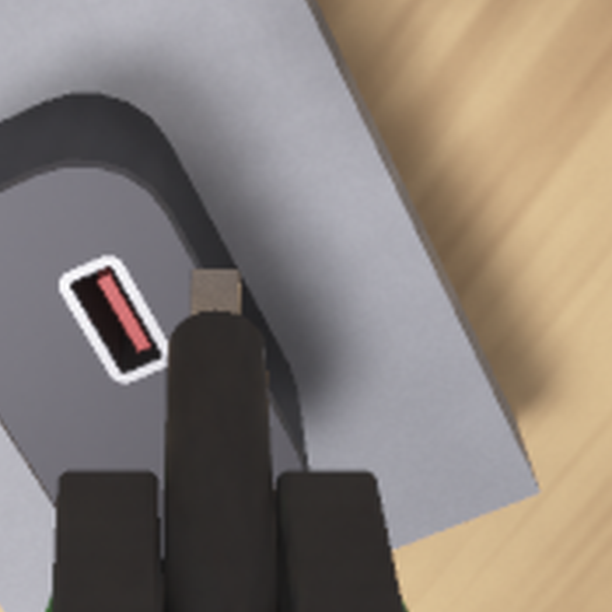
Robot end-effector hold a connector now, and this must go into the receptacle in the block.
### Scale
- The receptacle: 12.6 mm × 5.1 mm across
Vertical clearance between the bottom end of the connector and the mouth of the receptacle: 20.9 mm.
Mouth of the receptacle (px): [116, 320]
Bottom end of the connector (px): [213, 324]
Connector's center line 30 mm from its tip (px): [216, 530]
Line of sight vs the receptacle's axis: 29.7°
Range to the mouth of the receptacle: 18.6 cm
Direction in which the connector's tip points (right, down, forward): [0.04, -0.50, 0.86]
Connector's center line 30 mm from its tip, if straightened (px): [226, 519]
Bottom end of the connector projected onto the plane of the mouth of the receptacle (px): [206, 222]
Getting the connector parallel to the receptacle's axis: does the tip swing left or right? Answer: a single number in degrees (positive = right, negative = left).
-1.5
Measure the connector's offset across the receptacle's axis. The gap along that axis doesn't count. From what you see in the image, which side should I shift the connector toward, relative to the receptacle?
The left
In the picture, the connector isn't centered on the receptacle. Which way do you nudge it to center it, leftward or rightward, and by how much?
Leftward, 9.5 mm
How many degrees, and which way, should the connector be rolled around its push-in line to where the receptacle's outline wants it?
26.9° counterclockwise.
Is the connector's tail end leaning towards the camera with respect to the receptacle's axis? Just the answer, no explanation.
No
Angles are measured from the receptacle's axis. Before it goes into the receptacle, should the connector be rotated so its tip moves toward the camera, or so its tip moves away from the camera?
It should be rotated so its tip moves away from the camera.
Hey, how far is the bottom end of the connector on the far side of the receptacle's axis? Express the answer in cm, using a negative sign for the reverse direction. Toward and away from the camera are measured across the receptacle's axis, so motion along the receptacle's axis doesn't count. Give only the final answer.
-1.13
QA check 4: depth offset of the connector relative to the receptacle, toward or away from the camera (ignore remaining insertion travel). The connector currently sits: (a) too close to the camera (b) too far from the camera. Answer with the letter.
a
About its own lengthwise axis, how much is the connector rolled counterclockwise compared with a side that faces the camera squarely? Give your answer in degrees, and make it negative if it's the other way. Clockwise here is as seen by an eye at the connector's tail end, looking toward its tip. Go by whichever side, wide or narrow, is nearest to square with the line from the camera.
-2.3
